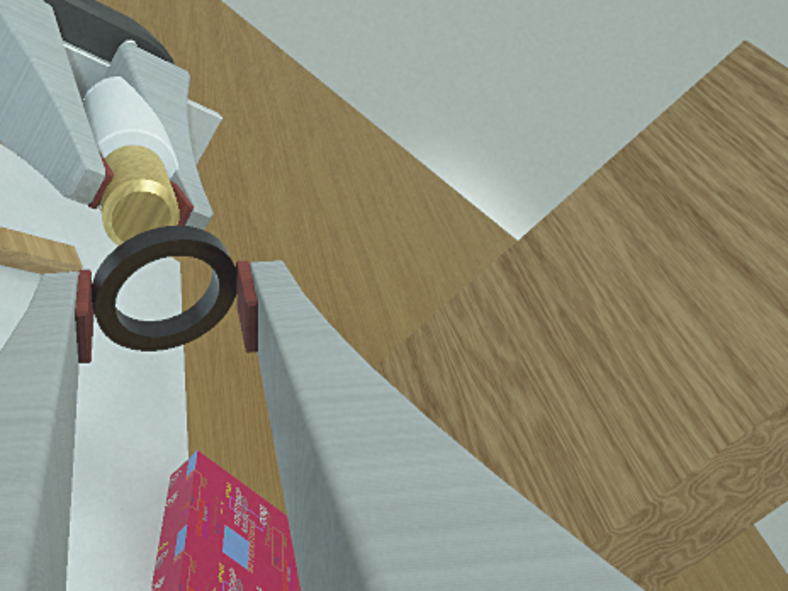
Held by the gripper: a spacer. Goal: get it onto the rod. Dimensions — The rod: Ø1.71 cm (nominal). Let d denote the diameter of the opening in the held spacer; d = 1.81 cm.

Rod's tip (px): (141, 219)
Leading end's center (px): (162, 281)
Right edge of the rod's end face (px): (170, 212)
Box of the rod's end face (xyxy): [111, 191, 171, 247]
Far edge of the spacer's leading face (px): (170, 331)
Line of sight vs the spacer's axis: 45°
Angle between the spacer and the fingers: 19°
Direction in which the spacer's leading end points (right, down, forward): [-0.32, -0.56, 0.77]
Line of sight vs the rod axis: 20°
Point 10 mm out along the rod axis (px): (145, 235)
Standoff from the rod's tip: 46 mm
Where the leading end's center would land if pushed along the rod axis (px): (142, 197)
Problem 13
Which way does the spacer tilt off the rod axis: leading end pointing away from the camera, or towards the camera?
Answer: Towards
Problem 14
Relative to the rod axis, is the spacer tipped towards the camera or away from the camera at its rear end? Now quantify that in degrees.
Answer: Away, 20°
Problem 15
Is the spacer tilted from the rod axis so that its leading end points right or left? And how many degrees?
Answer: Left, 6°
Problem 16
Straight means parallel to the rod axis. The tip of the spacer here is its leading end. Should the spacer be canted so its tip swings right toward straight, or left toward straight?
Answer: Right
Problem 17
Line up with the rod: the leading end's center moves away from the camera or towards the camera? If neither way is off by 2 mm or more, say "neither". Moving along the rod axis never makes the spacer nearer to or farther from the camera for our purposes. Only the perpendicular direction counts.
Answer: Away
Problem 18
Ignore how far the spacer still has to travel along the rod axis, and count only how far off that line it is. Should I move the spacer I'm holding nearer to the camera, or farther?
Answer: I should move it farther.
